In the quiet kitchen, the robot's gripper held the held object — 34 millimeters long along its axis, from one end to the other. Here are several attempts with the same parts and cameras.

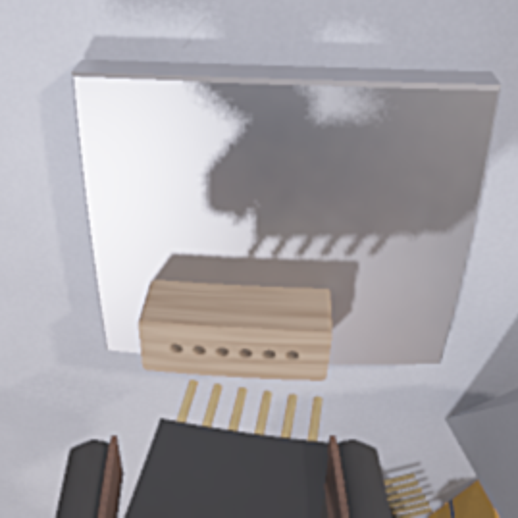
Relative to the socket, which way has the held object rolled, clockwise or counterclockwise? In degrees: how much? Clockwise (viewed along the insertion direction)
0°
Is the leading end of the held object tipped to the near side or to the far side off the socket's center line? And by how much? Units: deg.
Near side, 2°
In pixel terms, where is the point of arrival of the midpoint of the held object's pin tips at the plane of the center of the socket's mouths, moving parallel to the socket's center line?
[258, 348]
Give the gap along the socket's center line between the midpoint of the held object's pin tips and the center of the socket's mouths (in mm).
8.7 mm

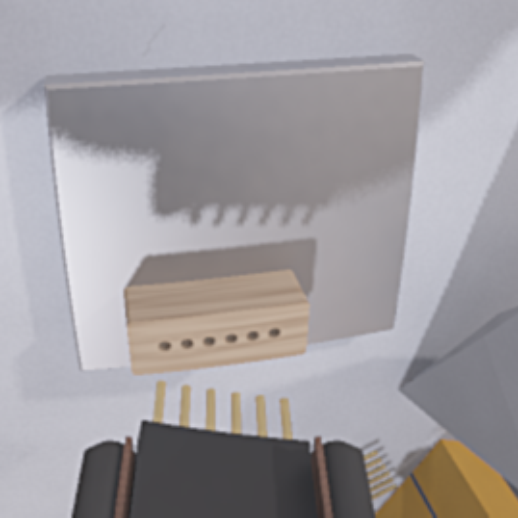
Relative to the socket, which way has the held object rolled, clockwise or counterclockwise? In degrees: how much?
Clockwise, 12°
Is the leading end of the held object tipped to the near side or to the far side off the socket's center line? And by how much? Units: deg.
Near side, 2°
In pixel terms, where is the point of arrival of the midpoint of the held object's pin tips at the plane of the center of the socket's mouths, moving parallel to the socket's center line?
[207, 335]
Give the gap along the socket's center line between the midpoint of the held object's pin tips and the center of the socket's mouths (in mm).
13.5 mm

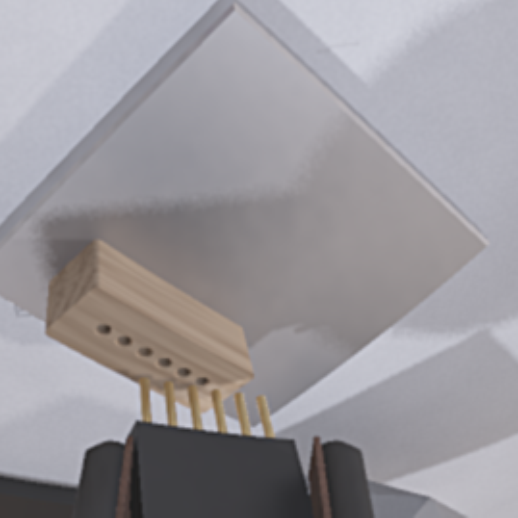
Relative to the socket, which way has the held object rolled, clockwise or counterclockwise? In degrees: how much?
Counterclockwise, 22°
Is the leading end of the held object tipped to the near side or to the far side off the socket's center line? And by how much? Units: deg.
0°
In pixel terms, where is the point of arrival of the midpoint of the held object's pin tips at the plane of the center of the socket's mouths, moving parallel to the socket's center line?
[202, 382]
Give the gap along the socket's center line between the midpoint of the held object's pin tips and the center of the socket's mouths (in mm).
1.5 mm
